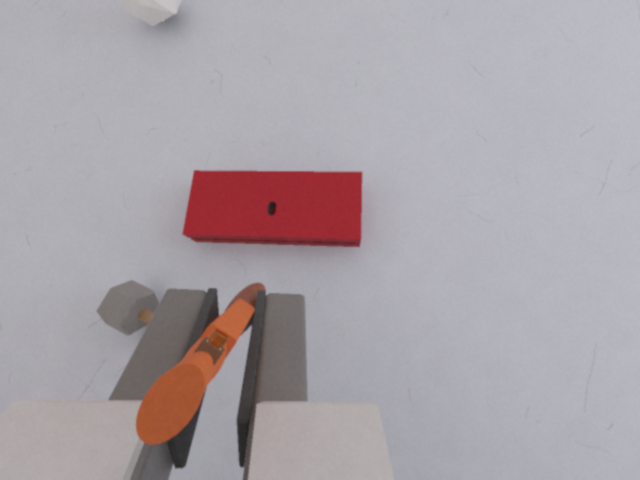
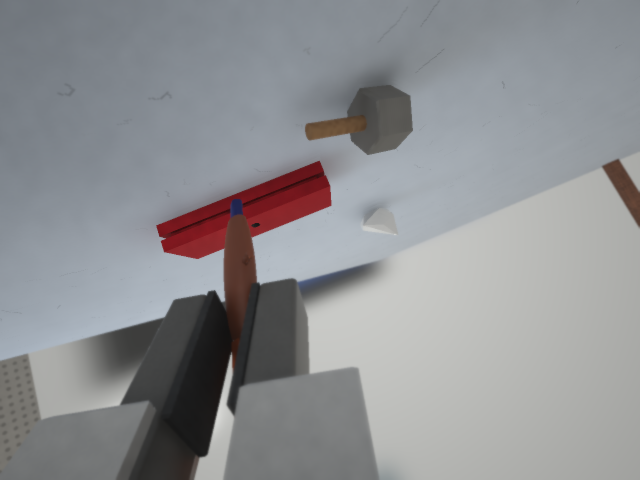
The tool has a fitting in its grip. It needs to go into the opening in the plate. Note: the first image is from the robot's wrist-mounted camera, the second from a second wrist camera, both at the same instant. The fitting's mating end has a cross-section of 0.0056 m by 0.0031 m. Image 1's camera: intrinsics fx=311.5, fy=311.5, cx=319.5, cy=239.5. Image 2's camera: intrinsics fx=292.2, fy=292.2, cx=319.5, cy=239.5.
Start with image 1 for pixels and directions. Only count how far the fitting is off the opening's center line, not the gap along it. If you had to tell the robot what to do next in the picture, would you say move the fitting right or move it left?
I'd say move it right.
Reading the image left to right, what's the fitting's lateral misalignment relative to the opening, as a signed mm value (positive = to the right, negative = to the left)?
-4.8 mm
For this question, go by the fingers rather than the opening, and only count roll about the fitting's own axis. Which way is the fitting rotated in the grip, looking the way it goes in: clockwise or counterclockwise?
clockwise
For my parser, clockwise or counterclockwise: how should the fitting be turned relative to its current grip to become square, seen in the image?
counterclockwise
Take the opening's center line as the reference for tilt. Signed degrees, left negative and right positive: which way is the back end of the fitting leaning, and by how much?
+11°
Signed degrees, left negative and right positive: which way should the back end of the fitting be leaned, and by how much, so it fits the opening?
-11°
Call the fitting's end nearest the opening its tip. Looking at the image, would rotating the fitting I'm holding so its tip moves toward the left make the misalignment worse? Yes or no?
Yes
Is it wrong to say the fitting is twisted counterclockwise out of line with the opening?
Yes
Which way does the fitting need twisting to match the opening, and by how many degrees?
Counterclockwise, 31°
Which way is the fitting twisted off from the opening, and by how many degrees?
Clockwise, 31°
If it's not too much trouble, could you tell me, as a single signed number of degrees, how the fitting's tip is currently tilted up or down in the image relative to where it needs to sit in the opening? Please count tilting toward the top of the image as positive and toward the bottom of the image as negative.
+13°
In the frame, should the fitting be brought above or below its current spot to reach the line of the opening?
Above
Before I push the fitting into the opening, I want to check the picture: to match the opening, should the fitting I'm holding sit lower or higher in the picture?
higher
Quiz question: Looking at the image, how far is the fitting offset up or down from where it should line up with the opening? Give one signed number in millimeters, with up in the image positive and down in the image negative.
-34.6 mm
